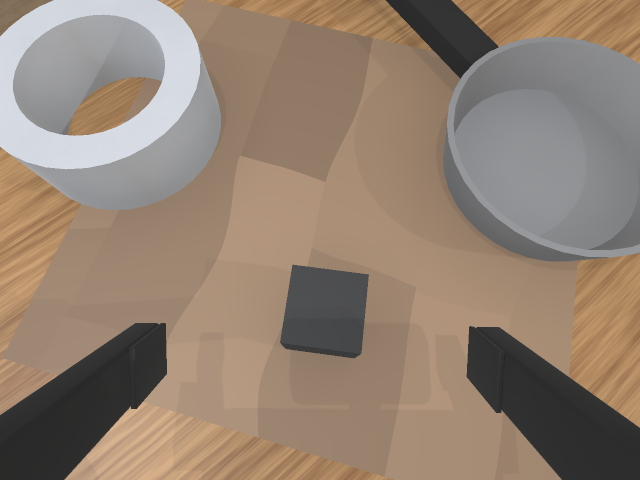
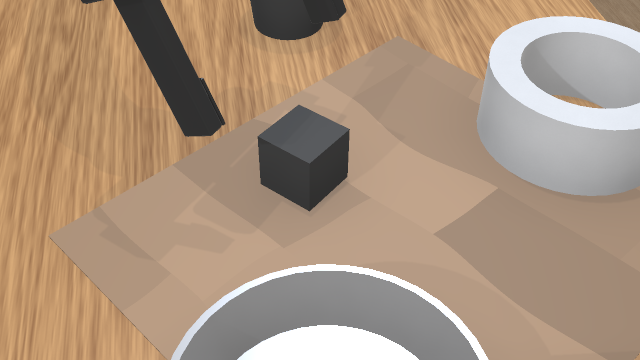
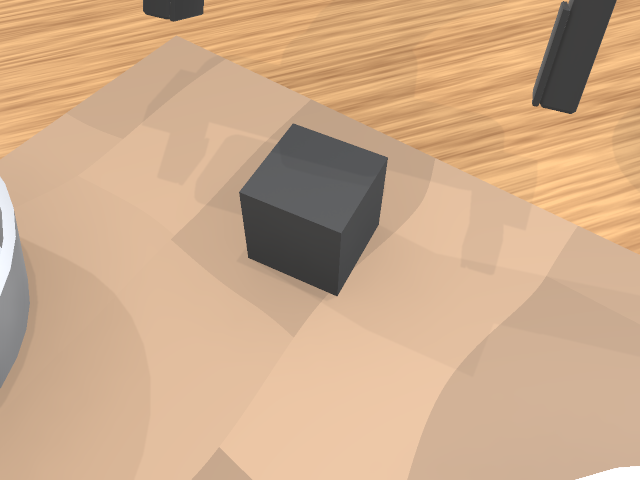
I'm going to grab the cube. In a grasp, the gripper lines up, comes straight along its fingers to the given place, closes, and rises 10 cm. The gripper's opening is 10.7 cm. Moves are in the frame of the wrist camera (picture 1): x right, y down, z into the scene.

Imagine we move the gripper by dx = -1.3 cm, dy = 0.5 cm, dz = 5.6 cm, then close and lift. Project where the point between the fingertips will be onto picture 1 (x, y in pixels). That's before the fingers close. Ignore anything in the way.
(291, 329)

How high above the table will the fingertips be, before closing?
1.3 cm

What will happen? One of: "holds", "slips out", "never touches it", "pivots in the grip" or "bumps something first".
holds
